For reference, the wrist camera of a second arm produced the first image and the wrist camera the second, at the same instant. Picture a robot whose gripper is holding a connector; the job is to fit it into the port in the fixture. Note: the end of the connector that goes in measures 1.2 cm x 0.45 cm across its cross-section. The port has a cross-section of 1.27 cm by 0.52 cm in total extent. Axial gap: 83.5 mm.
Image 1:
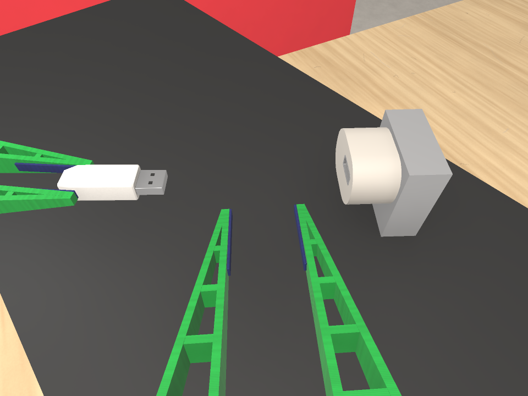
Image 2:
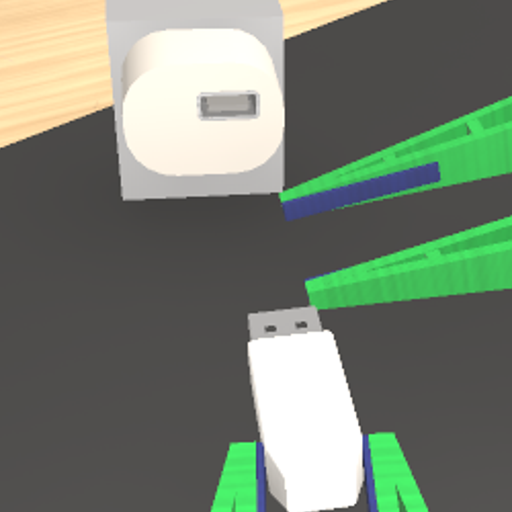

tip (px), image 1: (165, 182)
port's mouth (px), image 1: (346, 169)
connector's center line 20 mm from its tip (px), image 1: (121, 182)
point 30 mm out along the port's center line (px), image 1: (281, 171)
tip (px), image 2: (282, 319)
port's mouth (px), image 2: (228, 105)
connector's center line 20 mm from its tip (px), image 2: (297, 386)
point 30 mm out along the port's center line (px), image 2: (240, 166)
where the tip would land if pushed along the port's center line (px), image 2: (239, 115)
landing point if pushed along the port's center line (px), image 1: (346, 177)
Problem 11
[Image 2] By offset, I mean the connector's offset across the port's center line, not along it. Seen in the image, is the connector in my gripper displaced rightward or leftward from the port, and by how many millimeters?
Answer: Rightward, 1.9 mm
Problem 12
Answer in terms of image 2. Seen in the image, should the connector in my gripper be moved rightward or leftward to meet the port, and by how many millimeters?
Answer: Leftward, 1.9 mm
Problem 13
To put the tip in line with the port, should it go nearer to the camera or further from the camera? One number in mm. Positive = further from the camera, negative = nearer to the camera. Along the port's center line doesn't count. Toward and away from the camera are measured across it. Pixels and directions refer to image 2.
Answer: -2.9
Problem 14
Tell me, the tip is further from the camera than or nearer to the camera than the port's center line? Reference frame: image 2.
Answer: further
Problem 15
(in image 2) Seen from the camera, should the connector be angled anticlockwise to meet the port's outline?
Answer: No
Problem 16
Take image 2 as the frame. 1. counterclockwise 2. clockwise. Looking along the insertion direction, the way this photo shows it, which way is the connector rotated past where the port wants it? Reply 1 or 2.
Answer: 1
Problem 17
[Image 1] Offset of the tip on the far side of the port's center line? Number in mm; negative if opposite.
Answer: 0.3
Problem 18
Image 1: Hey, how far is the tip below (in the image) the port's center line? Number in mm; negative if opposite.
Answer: 3.5
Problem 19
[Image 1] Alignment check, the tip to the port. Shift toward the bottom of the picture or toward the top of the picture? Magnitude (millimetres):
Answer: 3.5 mm up
